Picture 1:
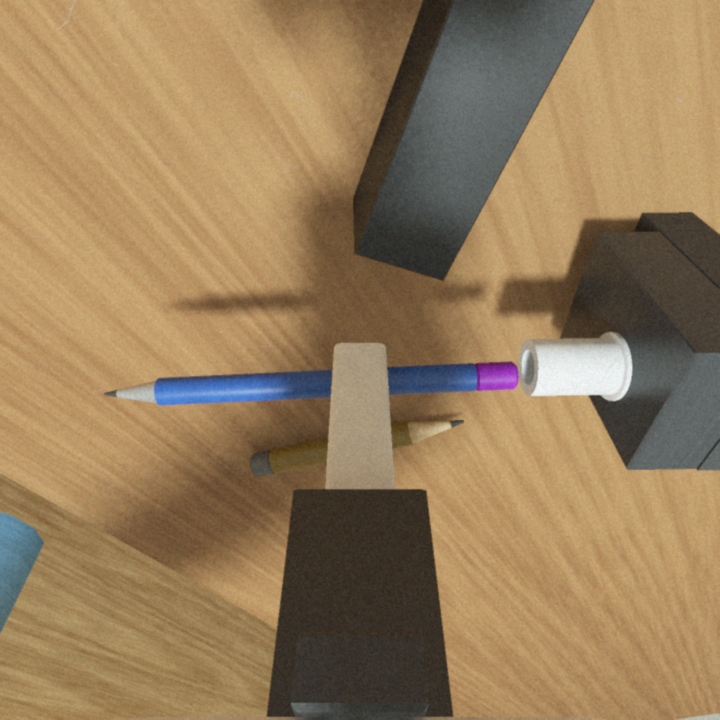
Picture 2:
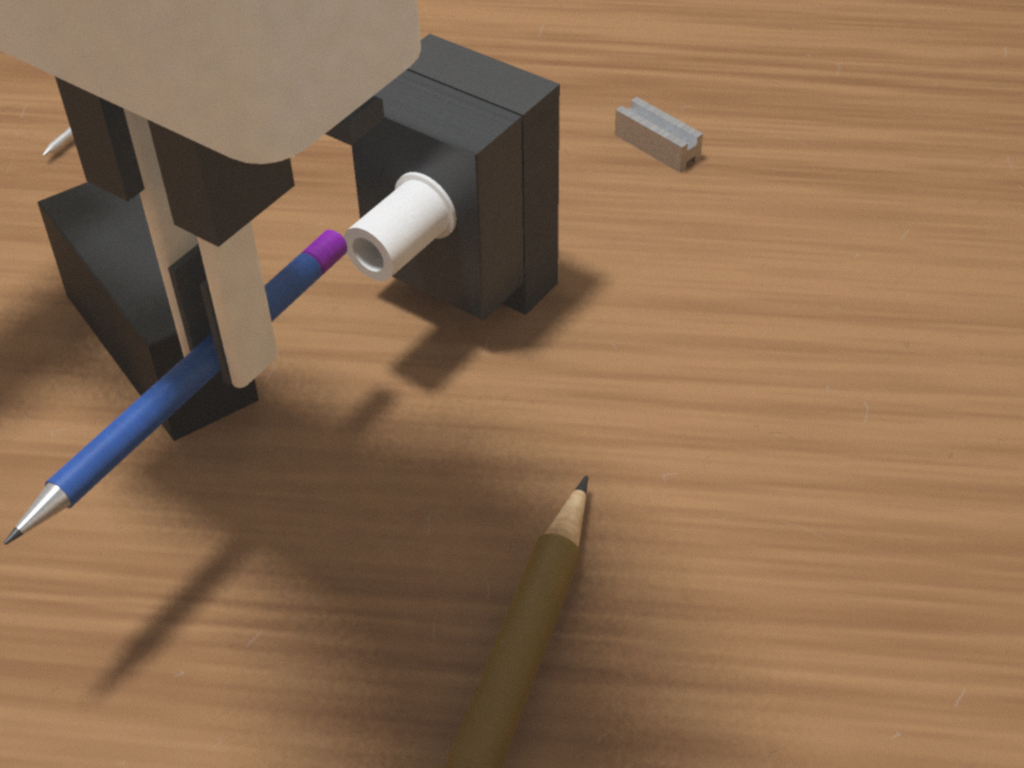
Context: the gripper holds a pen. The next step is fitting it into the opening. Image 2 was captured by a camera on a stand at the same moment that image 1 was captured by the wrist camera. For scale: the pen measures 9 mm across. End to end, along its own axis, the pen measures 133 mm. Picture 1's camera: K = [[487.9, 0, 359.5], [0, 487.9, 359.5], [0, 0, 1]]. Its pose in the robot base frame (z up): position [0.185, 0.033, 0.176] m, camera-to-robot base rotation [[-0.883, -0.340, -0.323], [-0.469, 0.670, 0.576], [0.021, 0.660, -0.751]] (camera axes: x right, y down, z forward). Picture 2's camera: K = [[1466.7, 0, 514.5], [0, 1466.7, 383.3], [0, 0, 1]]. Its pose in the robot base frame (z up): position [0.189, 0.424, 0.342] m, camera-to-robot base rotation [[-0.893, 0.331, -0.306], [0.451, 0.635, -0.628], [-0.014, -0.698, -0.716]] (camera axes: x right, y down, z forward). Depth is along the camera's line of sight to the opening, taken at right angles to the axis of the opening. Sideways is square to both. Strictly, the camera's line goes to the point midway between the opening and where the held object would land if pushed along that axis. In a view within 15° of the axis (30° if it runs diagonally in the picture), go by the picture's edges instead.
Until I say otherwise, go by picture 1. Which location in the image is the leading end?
(515,375)

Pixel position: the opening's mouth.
(528,367)

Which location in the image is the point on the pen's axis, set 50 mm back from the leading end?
(358,382)

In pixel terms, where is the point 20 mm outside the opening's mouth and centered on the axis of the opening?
(469,368)

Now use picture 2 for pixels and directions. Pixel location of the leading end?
(337,240)

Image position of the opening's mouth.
(368,254)

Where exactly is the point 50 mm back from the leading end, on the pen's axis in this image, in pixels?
(226,341)

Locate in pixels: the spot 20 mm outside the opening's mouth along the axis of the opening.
(324,291)

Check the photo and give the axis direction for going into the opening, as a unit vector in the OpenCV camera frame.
[0.58, -0.59, 0.56]

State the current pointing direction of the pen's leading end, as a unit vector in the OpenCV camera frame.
[0.54, -0.61, 0.58]

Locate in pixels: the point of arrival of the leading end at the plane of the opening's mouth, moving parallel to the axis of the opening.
(353,227)

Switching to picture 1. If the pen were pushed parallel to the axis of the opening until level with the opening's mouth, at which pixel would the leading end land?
(538,374)

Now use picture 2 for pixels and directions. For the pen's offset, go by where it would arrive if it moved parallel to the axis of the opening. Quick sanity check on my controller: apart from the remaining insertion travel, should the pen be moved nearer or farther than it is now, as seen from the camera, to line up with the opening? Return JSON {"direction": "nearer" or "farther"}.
{"direction": "farther"}

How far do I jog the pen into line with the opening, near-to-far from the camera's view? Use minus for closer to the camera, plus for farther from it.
+3.7 mm

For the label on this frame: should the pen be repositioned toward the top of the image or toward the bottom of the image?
Bottom

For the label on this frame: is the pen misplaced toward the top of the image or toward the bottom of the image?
Top

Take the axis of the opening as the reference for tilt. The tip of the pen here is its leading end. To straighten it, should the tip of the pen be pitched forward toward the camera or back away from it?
The tip should be pitched forward toward the camera.

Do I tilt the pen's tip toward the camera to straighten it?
Yes.

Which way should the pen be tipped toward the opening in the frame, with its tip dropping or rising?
dropping

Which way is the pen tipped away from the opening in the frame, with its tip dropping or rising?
rising

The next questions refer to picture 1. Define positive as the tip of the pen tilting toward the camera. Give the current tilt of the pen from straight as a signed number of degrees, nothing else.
2
